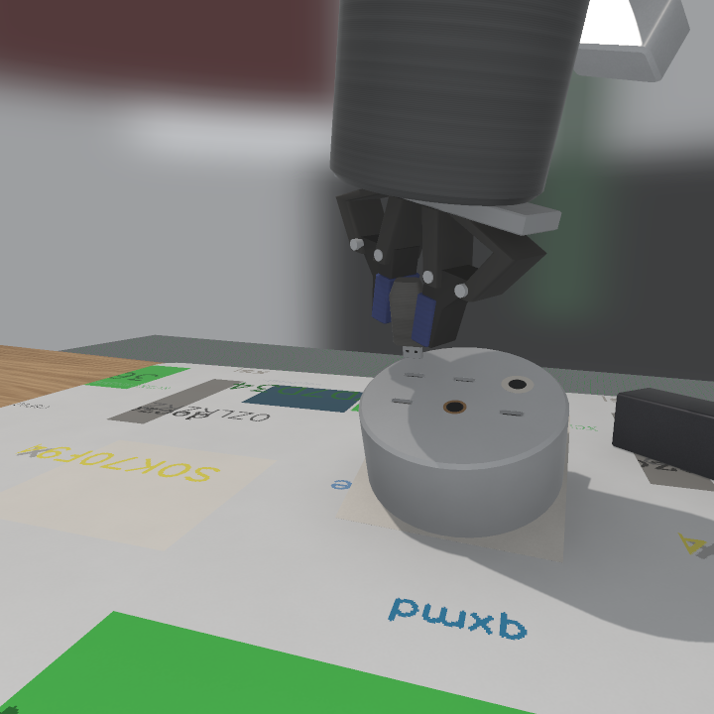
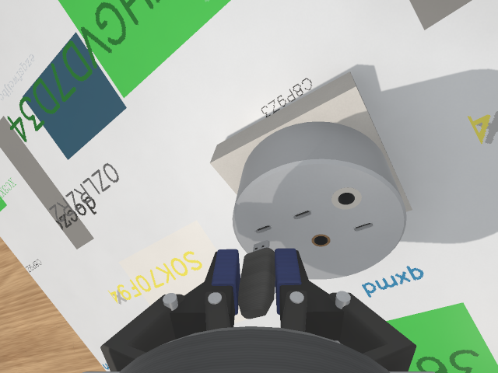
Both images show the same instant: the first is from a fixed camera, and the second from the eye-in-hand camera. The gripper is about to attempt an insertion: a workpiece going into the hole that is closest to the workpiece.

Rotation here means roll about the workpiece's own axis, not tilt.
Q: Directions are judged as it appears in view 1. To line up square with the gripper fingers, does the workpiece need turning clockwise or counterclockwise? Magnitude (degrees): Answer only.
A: 31.2° clockwise
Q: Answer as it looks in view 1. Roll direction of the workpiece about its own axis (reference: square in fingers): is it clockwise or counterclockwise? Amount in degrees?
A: 31.2° counterclockwise
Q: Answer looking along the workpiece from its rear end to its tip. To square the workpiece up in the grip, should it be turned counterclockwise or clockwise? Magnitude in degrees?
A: 31.2° clockwise
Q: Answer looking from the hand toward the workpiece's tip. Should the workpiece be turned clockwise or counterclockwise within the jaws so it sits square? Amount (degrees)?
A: 31.2° clockwise
